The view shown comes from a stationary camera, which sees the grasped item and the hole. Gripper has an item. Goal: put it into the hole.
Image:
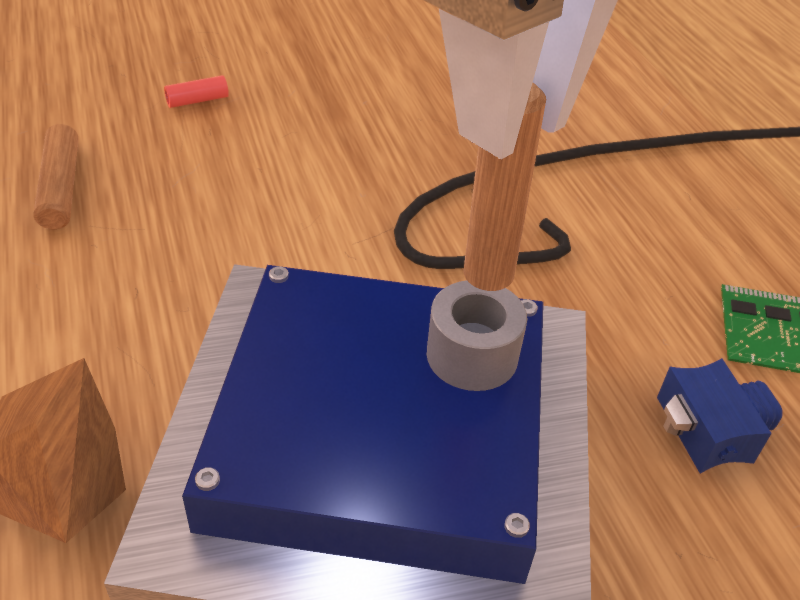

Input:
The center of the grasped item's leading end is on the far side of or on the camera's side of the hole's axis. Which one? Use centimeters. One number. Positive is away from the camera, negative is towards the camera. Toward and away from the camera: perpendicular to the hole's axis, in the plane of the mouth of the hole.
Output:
+0.29
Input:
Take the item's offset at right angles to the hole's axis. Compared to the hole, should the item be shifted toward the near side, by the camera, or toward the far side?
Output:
Toward the near side, 2.9 mm.
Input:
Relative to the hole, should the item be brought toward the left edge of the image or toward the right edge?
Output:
It should be brought toward the left edge.
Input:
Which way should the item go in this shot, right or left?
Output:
It should go left.
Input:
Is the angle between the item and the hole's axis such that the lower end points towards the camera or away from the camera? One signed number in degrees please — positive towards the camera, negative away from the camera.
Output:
-2
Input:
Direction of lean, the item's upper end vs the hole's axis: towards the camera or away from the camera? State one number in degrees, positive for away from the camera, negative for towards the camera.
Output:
-2
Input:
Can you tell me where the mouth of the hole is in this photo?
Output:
(479, 312)
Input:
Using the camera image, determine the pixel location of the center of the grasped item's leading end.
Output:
(488, 277)
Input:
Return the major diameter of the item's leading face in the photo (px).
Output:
38 px
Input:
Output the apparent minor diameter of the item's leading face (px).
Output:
27 px
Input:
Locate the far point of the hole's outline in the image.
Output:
(482, 293)
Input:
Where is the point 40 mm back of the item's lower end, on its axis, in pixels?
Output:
(504, 168)
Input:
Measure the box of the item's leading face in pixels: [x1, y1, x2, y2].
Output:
[469, 263, 507, 290]
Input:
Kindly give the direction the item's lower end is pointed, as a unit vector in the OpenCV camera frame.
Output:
[-0.03, 0.69, 0.73]
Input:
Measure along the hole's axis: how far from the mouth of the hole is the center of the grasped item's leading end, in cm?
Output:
1.21 cm
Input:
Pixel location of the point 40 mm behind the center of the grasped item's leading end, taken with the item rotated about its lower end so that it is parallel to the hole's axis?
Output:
(507, 165)
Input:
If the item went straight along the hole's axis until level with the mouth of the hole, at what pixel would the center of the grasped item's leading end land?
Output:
(483, 306)
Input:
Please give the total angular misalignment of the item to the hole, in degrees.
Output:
2°
